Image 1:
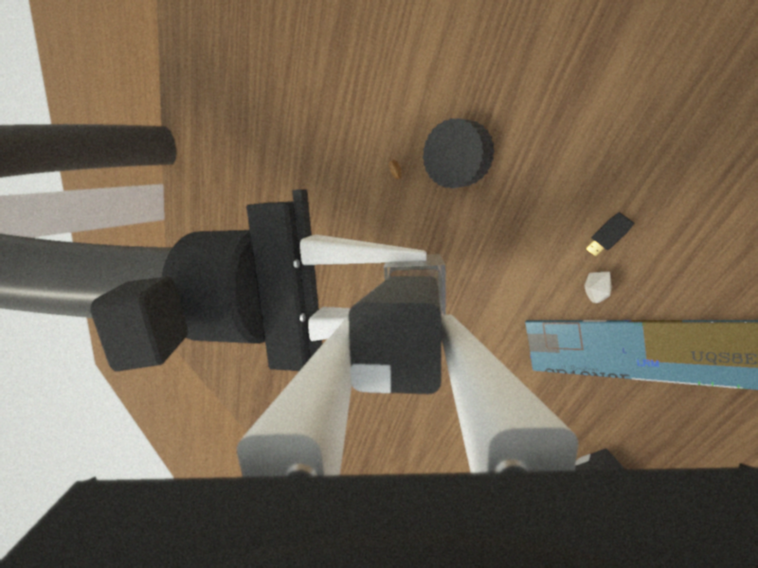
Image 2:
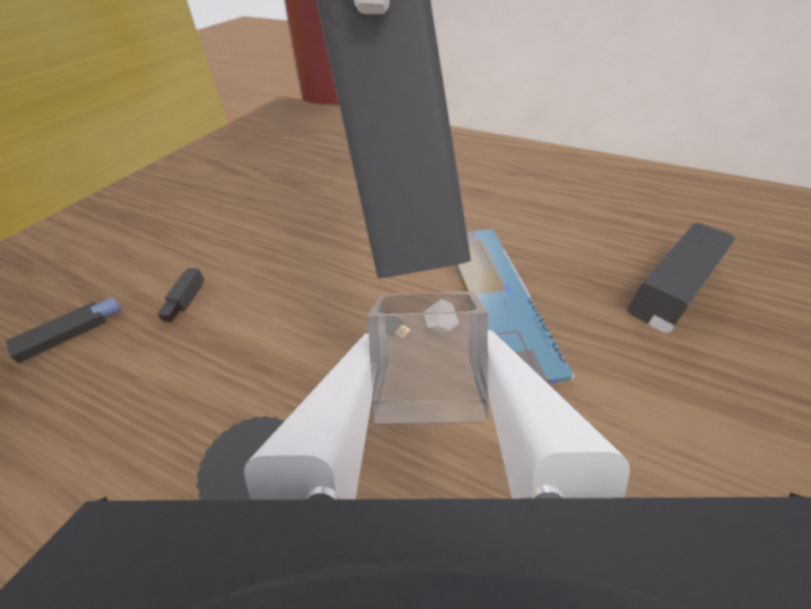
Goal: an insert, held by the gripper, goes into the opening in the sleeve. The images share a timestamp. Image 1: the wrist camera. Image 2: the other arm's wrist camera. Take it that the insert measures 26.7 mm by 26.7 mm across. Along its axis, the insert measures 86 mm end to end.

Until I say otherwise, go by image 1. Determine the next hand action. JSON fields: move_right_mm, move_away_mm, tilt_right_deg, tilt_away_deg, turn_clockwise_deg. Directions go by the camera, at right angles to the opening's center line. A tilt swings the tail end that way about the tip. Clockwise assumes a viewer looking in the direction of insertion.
{"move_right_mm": 2.2, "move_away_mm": 0.5, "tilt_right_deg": 3, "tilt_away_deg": 9, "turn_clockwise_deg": -1}
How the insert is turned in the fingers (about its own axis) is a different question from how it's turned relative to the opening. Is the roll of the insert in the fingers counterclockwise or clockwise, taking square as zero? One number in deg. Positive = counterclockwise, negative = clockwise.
-2
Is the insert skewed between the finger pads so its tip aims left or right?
Right
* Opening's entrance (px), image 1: [415, 295]
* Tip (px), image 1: [411, 301]
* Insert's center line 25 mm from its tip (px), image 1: [408, 310]
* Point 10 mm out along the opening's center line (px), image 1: [415, 300]
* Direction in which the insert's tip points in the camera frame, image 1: [0.14, -0.11, 0.98]
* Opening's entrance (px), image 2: [426, 302]
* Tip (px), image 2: [424, 262]
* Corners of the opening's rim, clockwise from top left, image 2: [385, 295], [468, 292], [479, 311], [375, 314]
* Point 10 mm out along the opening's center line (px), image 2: [425, 270]
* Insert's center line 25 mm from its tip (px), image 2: [408, 177]
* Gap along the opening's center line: 12.7 mm
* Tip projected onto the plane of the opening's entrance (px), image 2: [425, 303]
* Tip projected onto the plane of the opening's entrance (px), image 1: [411, 294]
